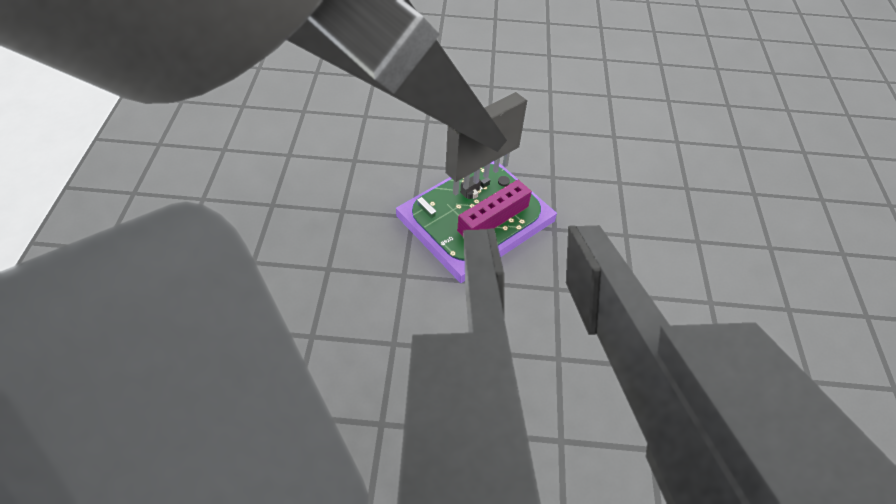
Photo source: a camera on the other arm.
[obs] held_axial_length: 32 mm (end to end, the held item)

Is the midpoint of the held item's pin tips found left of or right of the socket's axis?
Left

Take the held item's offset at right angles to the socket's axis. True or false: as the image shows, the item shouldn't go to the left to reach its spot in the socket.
True

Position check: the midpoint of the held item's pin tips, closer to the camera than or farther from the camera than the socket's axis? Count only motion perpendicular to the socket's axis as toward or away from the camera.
Closer

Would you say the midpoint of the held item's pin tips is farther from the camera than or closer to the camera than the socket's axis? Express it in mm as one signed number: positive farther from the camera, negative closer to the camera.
-9.3

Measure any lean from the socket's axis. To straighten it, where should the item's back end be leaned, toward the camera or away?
It should be leaned toward the camera.

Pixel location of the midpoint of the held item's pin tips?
(480, 179)

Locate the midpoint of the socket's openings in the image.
(495, 202)

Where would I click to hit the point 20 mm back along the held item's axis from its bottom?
(485, 139)

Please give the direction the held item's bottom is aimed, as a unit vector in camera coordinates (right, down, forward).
[-0.03, 0.62, 0.78]

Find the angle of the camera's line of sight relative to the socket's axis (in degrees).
41.3

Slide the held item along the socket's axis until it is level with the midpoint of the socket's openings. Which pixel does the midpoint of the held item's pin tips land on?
(476, 216)

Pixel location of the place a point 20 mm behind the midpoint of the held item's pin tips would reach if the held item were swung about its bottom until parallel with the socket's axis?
(485, 141)
